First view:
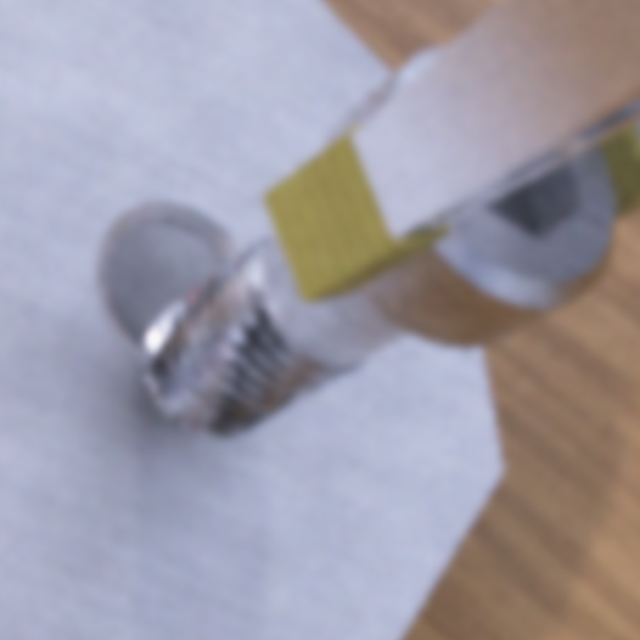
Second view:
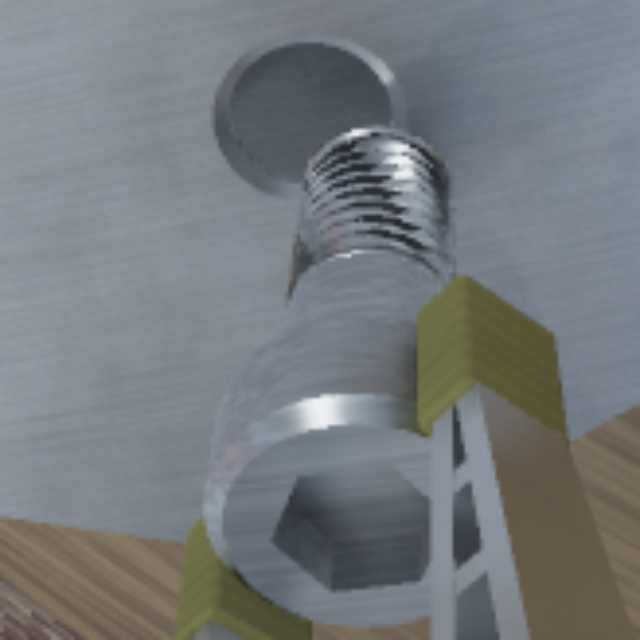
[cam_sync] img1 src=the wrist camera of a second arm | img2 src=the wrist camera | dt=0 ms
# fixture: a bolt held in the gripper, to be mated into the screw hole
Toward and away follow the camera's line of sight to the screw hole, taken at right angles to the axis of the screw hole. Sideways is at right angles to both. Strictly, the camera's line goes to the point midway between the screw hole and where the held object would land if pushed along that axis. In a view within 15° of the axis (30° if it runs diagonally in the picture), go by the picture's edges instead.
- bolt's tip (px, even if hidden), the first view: [205, 372]
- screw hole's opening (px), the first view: [178, 287]
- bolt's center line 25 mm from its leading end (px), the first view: [305, 305]
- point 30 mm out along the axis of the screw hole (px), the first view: [298, 206]
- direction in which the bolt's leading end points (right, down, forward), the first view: [-0.49, 0.23, 0.84]
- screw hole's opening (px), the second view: [310, 120]
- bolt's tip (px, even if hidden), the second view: [377, 188]
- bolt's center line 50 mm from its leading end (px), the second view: [365, 425]
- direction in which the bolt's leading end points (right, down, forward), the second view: [0.02, -0.37, 0.93]
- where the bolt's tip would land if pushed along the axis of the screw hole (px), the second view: [377, 182]
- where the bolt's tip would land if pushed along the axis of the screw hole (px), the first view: [200, 375]

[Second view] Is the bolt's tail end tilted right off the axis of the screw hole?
no
